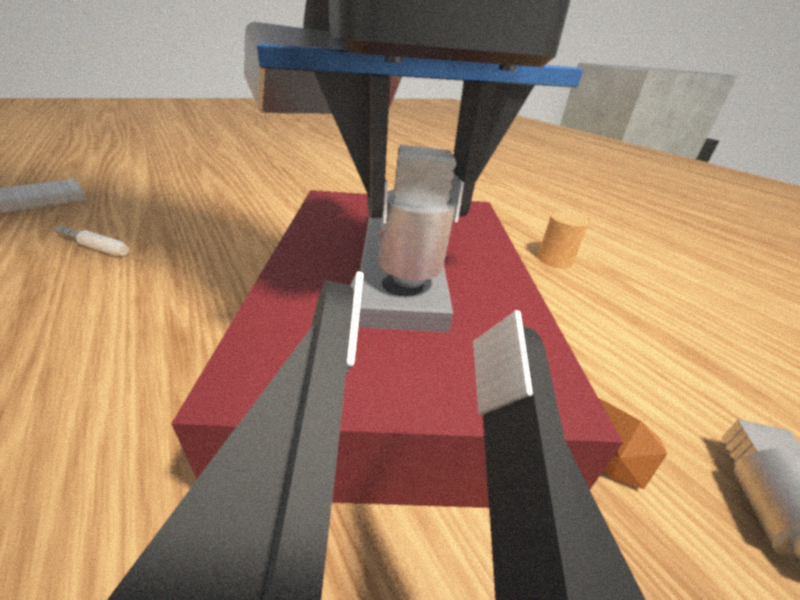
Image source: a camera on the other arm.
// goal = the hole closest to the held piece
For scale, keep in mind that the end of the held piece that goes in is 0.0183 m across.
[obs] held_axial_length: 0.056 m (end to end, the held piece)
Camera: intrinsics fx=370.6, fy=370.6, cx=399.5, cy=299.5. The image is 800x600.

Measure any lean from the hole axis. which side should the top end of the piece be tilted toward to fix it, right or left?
left

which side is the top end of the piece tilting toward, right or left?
right

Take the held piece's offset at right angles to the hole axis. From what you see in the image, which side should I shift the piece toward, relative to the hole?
The left
